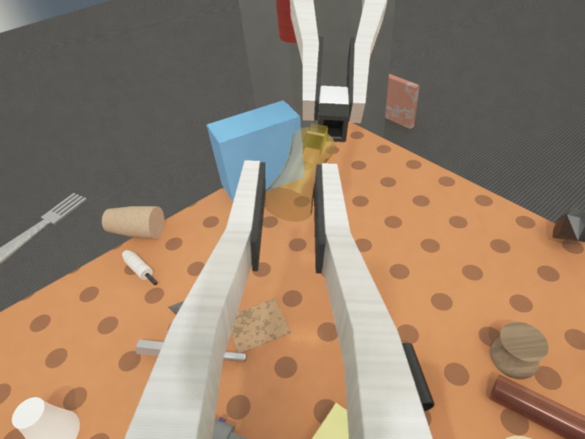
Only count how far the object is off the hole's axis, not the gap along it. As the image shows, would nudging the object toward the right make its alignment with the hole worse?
No
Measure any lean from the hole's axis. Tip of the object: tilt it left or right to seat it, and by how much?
Left by 12°
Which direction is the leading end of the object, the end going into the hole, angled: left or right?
right
